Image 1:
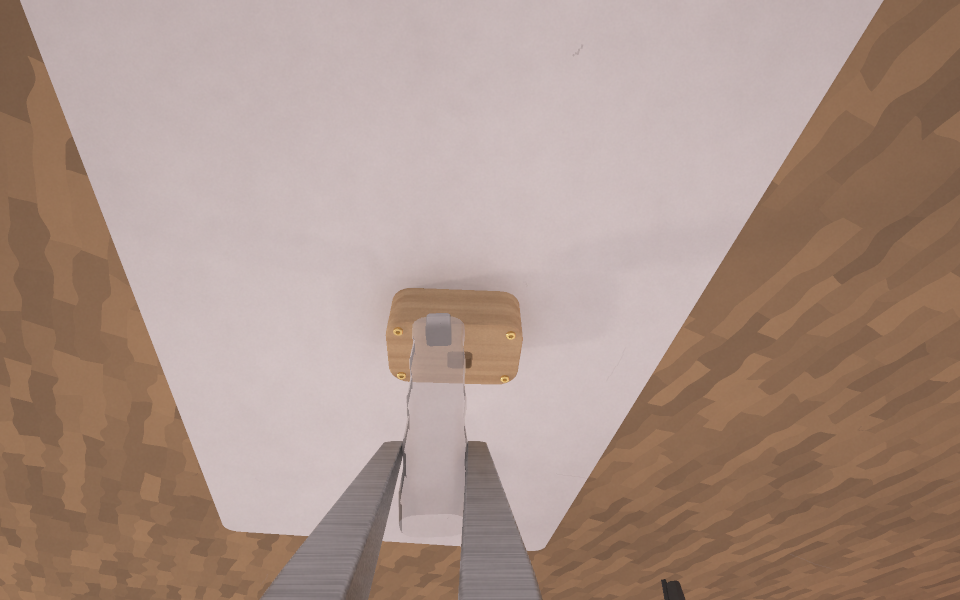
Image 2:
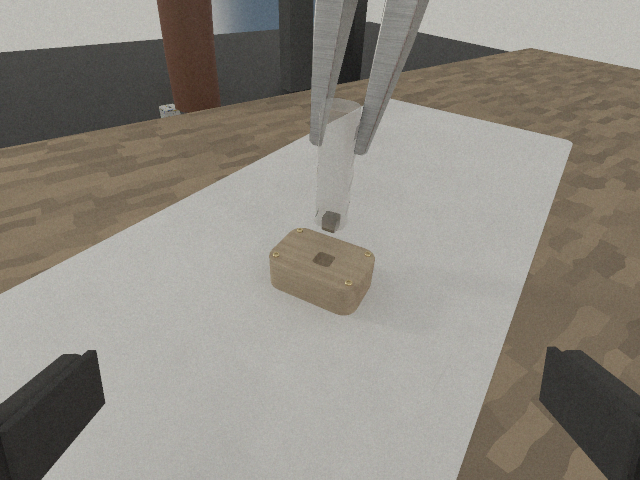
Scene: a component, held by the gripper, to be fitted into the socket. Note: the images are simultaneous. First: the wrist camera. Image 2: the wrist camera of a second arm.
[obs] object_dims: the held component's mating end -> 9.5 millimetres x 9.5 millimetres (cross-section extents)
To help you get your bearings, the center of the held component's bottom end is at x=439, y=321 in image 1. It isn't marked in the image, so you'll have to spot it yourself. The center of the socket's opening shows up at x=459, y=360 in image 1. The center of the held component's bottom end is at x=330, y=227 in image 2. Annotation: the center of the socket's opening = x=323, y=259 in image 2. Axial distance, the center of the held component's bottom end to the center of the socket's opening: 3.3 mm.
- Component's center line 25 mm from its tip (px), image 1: x=437, y=372
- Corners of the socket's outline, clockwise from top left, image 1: x=447, y=351, x=472, y=351, x=471, y=368, x=446, y=368
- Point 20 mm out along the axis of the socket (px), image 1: x=458, y=397
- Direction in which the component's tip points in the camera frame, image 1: [-0.04, -0.69, 0.72]
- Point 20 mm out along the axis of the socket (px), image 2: x=325, y=231
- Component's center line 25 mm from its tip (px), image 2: x=333, y=194
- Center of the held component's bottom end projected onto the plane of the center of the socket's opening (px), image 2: x=330, y=231
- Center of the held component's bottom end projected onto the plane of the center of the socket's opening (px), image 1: x=439, y=315

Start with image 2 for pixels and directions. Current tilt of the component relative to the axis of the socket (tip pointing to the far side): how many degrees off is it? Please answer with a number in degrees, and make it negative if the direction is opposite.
3.5

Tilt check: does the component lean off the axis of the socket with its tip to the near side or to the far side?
Far side

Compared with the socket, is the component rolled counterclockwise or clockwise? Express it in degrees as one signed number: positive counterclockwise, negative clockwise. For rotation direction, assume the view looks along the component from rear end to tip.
3.3

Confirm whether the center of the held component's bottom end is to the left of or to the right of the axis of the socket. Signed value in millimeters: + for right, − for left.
3

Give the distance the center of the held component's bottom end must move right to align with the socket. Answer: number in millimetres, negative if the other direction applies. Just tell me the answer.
-3

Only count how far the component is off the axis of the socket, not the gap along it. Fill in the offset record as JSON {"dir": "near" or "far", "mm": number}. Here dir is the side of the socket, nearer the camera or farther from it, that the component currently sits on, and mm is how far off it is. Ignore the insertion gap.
{"dir": "far", "mm": 27}

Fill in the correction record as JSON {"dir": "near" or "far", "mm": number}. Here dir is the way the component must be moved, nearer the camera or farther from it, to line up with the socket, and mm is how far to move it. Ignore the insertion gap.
{"dir": "near", "mm": 27}
